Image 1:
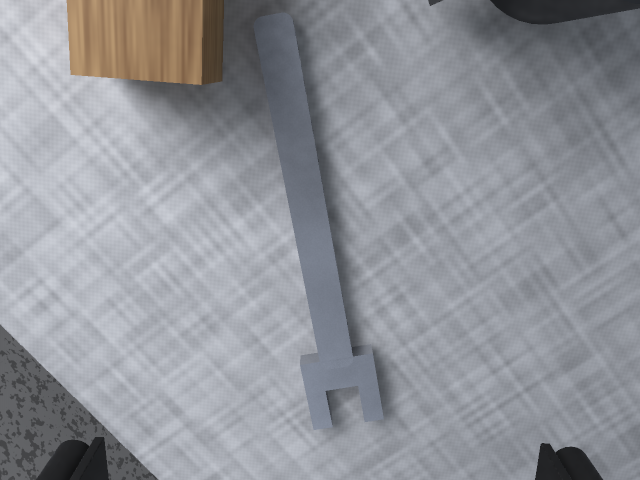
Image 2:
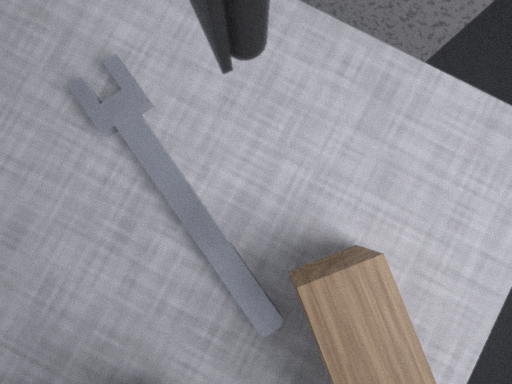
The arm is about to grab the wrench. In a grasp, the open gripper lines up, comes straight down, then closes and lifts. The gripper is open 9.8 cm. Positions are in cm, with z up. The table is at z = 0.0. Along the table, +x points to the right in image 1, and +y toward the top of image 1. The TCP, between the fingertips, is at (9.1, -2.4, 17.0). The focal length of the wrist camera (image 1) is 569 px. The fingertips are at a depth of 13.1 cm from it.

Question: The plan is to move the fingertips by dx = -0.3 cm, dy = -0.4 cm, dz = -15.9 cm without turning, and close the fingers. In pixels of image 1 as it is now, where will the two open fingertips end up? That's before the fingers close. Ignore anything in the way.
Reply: (216, 261) and (412, 265)

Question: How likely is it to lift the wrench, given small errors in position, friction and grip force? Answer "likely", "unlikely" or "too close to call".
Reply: too close to call

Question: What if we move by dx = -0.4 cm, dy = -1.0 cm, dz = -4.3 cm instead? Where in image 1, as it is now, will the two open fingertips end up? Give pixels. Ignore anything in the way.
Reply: (150, 404) and (468, 409)
